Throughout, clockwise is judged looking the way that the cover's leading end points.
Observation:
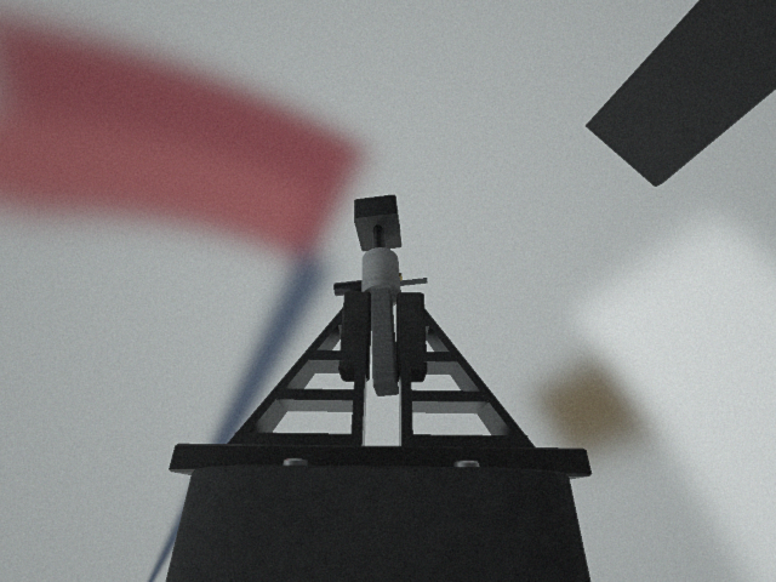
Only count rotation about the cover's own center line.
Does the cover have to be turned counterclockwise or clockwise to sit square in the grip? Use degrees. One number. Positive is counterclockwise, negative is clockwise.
-8
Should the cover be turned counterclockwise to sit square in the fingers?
No
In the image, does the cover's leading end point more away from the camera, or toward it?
Away
